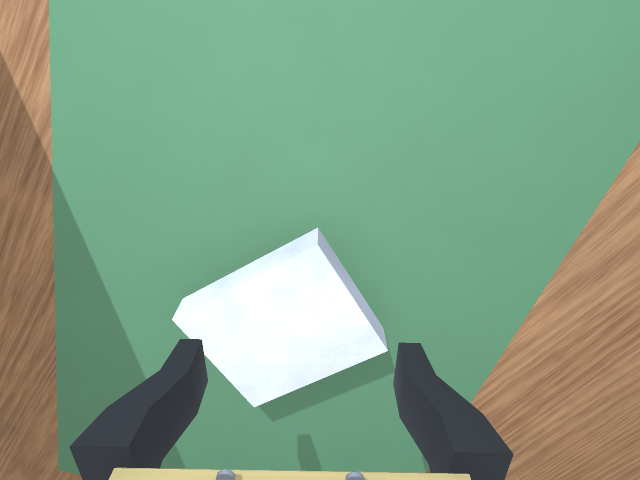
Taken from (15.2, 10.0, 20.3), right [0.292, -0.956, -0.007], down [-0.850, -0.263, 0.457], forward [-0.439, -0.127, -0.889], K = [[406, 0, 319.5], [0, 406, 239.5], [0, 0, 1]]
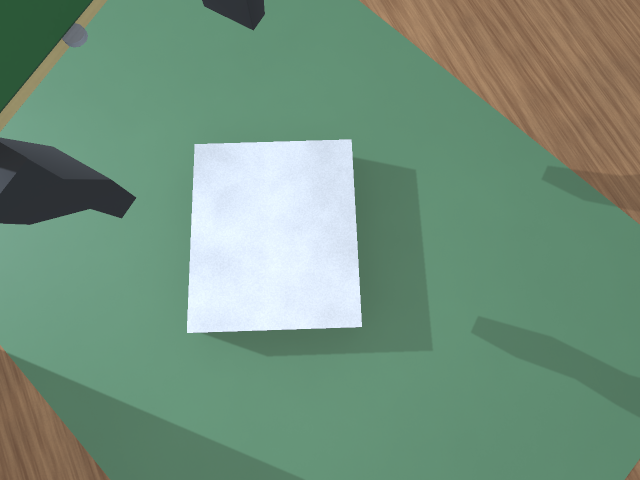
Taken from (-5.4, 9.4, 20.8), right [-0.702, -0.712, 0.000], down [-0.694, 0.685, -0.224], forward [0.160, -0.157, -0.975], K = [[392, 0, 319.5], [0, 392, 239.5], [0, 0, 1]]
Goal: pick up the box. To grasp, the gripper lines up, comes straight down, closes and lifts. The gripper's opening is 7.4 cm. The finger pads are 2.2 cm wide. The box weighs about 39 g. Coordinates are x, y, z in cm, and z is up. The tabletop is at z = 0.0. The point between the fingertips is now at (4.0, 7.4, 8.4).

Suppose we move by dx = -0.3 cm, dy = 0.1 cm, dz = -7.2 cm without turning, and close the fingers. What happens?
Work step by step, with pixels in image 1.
Open fingertips: (237, 270) and (371, 272)
Their height above the table: 1.2 cm
Way in: a finger hits the box at (235, 286).
Answer: A finger hits the box on the way in.
